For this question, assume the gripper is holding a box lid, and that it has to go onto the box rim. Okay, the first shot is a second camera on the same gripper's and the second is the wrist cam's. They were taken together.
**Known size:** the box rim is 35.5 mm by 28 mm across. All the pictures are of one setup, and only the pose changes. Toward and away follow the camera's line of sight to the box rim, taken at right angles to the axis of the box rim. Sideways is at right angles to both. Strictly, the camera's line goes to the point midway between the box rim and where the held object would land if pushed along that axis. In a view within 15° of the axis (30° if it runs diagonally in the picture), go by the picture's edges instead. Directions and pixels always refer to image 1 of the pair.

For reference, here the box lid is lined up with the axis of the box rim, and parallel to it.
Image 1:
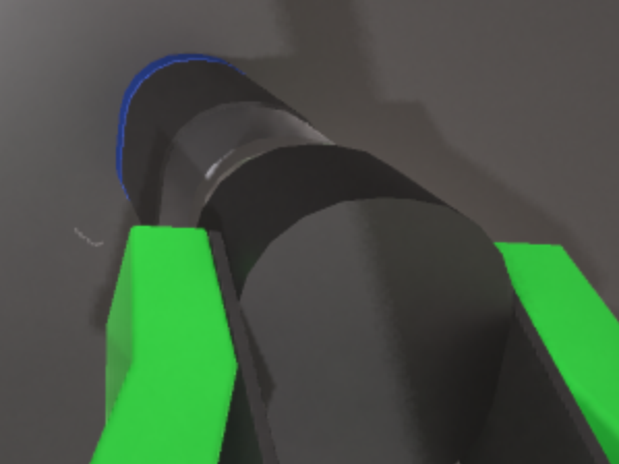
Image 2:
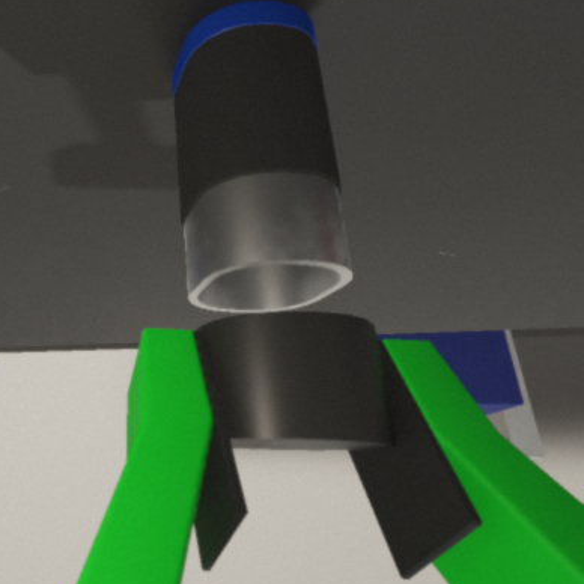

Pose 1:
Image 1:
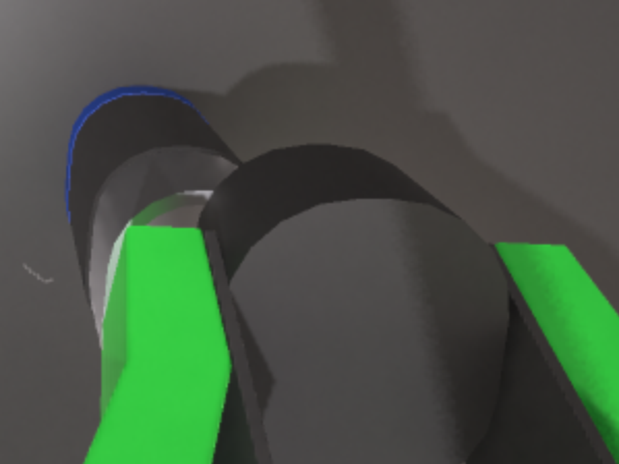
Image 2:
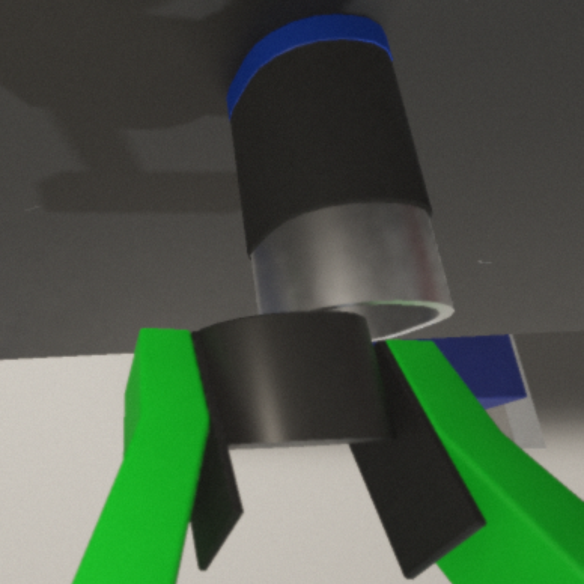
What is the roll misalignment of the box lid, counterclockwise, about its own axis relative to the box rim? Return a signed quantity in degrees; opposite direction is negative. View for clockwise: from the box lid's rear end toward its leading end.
+4
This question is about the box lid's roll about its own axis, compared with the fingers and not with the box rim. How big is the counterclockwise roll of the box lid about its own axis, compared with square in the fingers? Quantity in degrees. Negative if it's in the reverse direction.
+4
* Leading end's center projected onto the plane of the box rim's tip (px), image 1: (305, 274)

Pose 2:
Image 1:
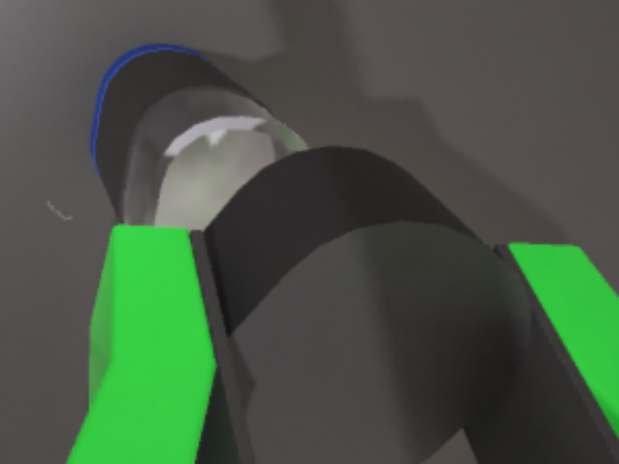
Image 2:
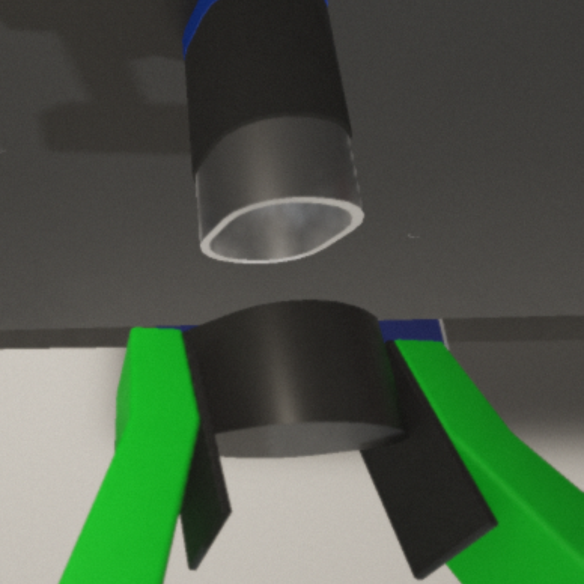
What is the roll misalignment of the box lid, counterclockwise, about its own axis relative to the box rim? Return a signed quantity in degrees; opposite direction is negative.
-26
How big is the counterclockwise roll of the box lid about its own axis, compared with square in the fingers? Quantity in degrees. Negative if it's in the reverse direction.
-30
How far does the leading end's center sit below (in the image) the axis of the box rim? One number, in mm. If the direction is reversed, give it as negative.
-1.1
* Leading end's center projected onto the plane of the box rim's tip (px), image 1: (252, 213)

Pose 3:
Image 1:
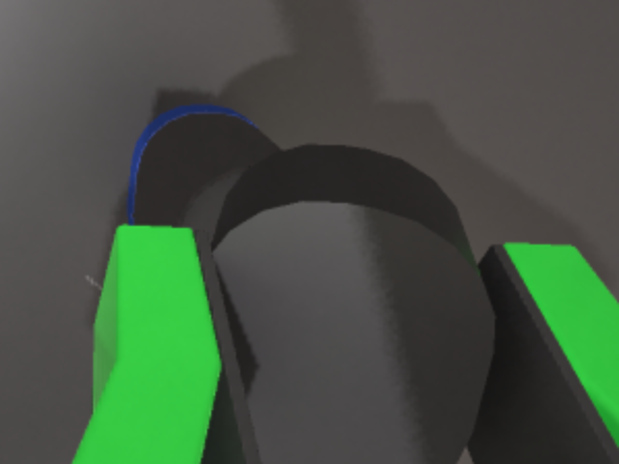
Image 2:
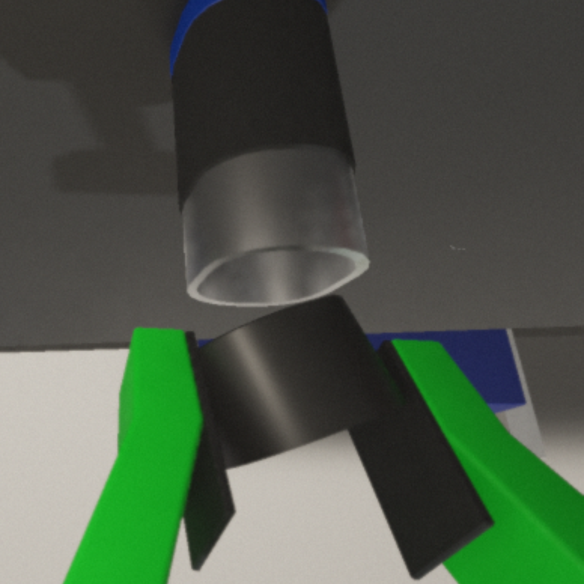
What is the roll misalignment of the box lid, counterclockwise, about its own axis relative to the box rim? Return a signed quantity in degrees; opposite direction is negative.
0
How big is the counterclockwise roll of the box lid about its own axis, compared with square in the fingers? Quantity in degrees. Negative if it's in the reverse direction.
+1
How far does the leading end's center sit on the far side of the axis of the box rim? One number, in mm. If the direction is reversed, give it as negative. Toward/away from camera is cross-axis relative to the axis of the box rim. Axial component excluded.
-7.9
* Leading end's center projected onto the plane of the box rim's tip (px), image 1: (306, 252)

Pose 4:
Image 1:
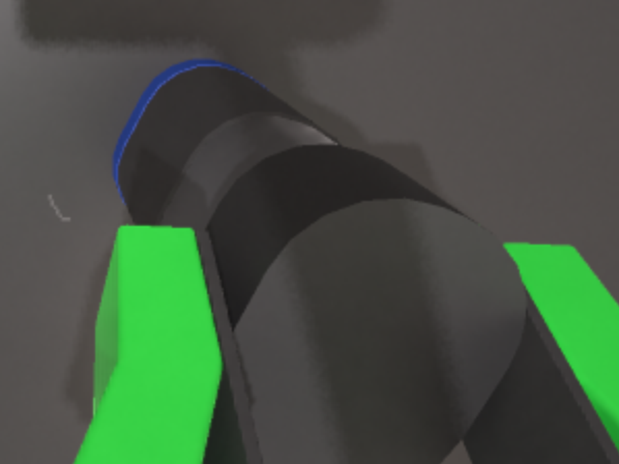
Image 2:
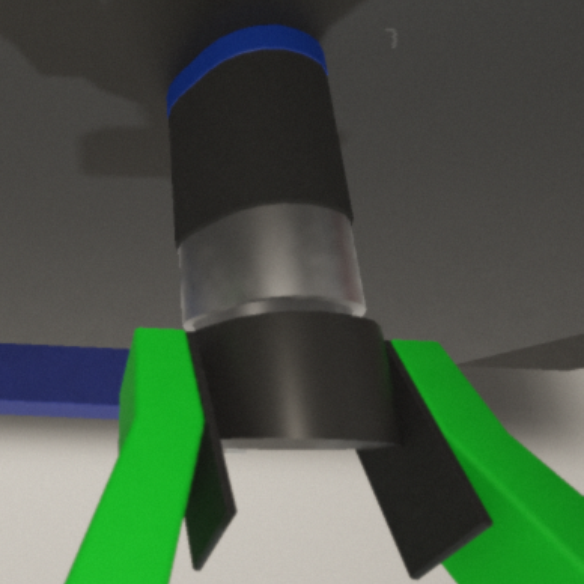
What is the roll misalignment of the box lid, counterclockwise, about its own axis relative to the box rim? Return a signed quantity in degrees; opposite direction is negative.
+2
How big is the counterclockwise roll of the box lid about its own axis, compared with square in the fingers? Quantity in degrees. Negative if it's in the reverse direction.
-20
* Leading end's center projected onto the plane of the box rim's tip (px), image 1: (293, 267)
